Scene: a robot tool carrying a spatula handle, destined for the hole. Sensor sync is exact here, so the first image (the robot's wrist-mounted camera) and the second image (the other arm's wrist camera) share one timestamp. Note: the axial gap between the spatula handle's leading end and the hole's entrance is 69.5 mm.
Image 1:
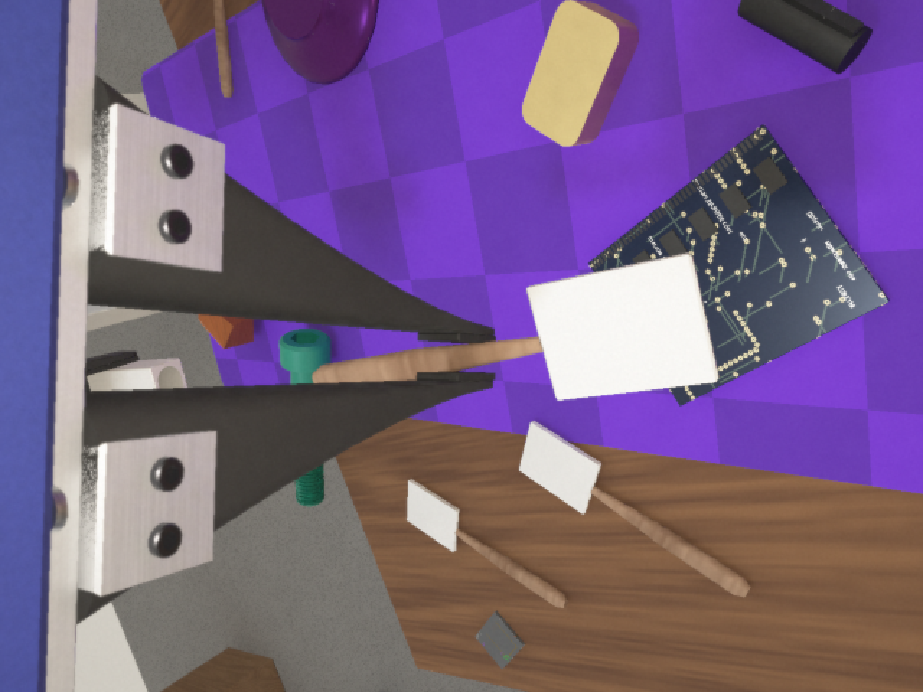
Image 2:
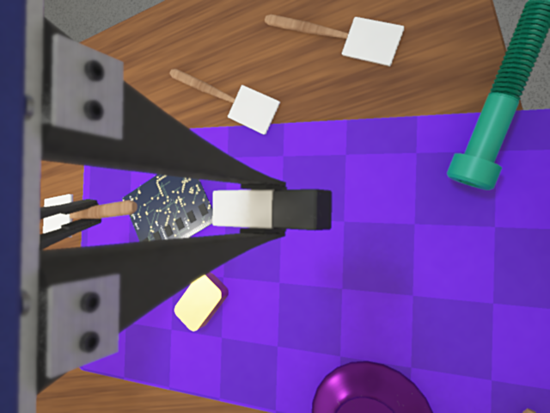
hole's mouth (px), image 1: (171, 384)
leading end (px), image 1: (316, 380)
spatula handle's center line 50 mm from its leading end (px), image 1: (455, 358)
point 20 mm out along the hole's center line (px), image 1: (210, 382)
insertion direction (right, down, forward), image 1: [-0.88, 0.06, 0.48]
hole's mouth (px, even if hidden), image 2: (222, 208)
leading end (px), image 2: (134, 206)
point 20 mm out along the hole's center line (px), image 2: (195, 207)
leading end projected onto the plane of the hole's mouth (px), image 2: (217, 208)
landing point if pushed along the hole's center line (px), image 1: (164, 387)

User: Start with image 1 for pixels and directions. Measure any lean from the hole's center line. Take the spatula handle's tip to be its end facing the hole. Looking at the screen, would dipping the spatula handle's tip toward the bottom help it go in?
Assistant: No

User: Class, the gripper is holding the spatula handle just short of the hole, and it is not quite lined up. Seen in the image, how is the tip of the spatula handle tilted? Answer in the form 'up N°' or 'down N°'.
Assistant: down 5°

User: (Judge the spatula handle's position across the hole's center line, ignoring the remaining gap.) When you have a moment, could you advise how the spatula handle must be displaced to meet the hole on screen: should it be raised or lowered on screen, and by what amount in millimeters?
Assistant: Raised, 1 mm

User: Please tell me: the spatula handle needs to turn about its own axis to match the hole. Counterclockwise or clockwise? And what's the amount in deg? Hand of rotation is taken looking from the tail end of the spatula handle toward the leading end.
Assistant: clockwise, 3 degrees

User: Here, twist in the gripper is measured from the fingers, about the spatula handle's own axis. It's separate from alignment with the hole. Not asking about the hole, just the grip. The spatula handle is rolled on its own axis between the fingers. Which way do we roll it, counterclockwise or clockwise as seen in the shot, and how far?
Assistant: Clockwise, 20°

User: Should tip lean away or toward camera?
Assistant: toward

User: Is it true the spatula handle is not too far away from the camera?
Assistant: Yes

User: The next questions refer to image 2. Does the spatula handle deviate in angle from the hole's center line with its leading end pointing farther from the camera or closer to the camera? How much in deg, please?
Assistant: 0 degrees
